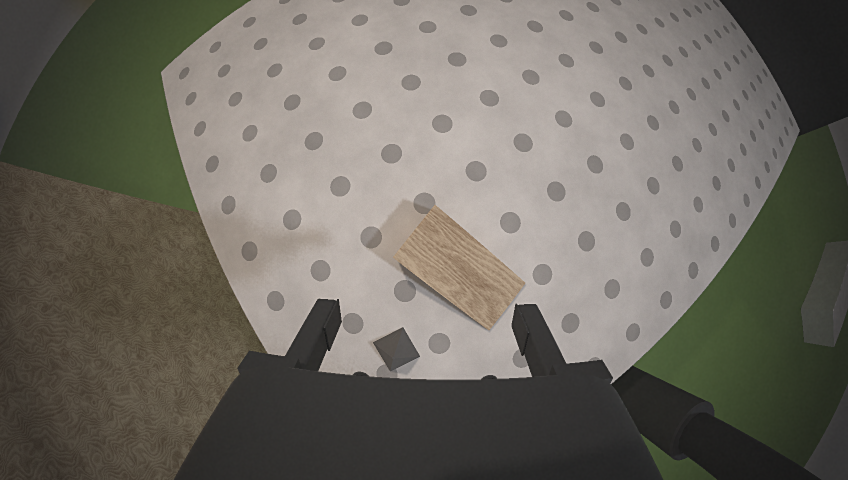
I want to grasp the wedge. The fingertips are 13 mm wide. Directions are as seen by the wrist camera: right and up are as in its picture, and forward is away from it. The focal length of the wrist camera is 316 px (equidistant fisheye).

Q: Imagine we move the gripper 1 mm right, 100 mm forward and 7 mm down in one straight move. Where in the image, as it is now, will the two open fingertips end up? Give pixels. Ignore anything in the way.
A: [375, 291] and [479, 294]

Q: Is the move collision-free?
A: Yes
